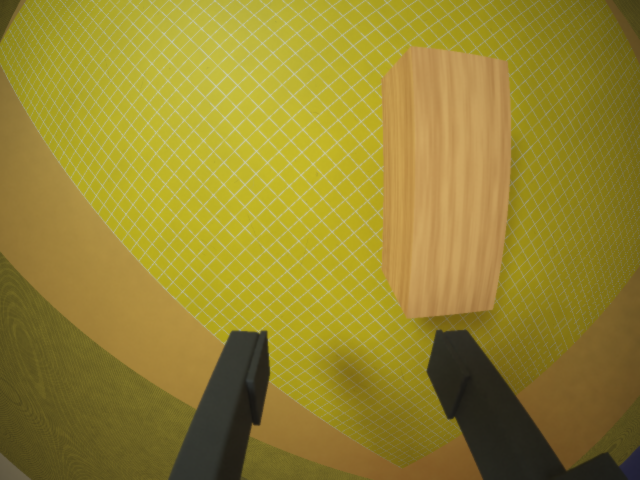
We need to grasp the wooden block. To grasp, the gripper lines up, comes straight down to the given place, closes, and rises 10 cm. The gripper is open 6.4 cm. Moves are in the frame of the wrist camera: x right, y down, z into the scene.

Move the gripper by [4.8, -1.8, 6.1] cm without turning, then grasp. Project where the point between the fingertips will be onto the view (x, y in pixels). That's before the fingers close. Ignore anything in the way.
[423, 284]

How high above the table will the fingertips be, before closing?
1.9 cm

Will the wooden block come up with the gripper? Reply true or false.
true
